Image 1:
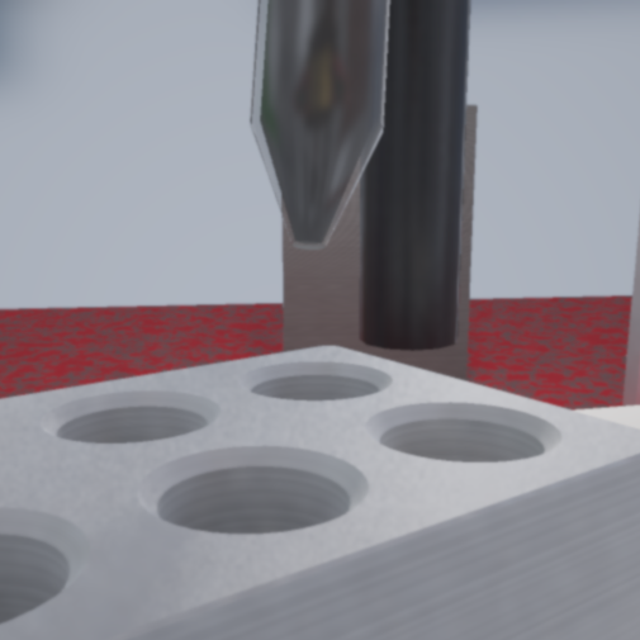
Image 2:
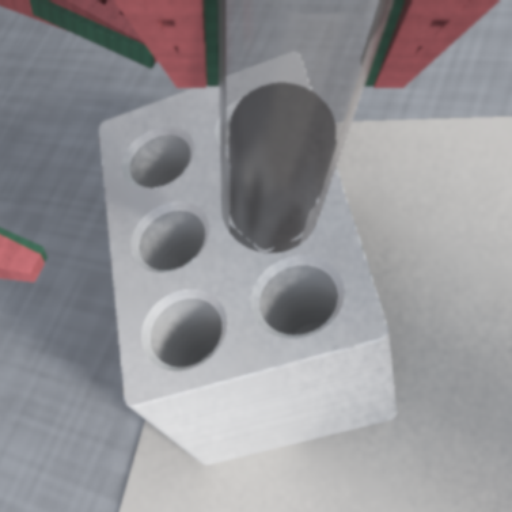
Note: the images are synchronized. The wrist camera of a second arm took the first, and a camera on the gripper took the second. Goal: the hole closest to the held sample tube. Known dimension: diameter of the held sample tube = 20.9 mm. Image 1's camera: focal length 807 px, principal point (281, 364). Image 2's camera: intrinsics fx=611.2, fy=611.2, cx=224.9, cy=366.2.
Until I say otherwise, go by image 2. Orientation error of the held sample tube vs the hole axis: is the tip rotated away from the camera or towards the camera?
Away

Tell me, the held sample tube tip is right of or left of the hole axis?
Left

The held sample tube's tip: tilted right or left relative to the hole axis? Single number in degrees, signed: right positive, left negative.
-12

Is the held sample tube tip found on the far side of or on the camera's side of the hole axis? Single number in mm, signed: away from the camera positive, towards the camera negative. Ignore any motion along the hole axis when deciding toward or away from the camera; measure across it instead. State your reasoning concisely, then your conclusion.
Image 2: tip at (264, 242), hole at (296, 295)
Image 1: tip at (308, 245), hole at (315, 379)
Let g be the gap along the axis, d the offset away from image 2's camera, and s the offset to the right in image 2
s ≈ -2.7 mm
In image 2 it looks 14.7 mm out along the axis: 0.52 g + 0.86 d + 0.01 s = 14.7
In image 1 it looks 20.7 mm out along the axis: 0.97 g - 0.17 d + 0.19 s = 20.7
Solving: g = 22.5 mm, d = 3.5 mm
Final answer: 3.5
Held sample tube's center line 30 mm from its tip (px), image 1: (320, 60)
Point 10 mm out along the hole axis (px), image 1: (314, 320)
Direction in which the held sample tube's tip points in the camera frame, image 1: [-0.06, 0.99, -0.10]
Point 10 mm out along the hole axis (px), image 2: (289, 276)
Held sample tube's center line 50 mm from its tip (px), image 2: (284, 118)
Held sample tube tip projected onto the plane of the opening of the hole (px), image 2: (283, 288)
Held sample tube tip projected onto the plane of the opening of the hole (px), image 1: (309, 386)
